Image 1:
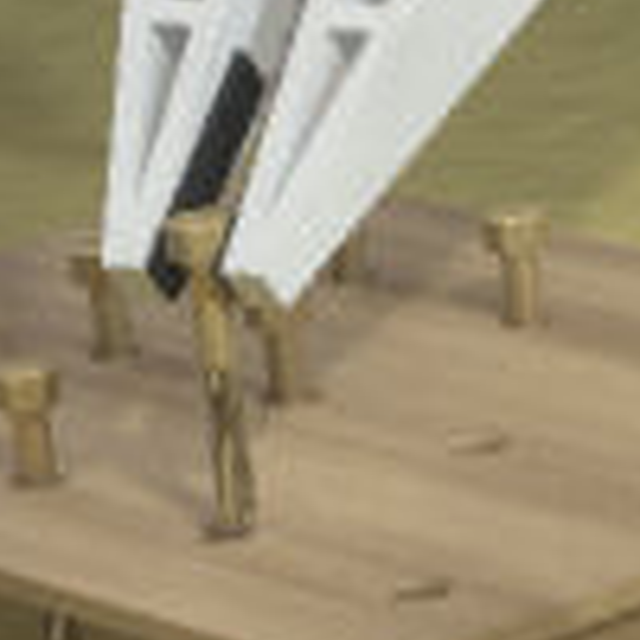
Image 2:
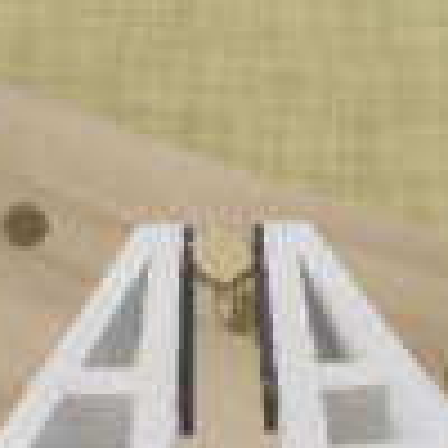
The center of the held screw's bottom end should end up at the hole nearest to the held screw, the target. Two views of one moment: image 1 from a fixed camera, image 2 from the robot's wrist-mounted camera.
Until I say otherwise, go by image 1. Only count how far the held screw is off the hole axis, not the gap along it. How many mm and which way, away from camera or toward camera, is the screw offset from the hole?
1.1 mm toward the camera.
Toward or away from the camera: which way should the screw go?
Away from the camera
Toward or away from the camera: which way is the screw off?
Toward the camera
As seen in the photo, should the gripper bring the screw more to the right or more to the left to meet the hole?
It should bring it more to the left.
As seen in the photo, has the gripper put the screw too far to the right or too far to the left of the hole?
It has put it too far to the right.
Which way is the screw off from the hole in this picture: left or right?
right
